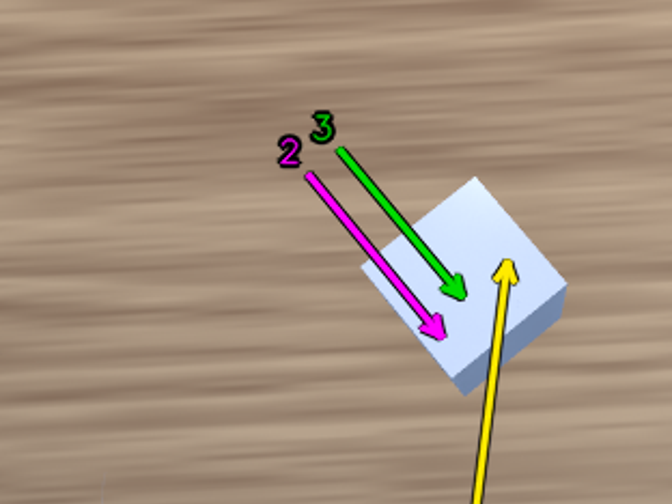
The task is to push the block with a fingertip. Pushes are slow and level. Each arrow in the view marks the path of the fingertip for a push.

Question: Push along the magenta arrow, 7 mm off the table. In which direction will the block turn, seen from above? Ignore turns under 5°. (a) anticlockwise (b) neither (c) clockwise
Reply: a
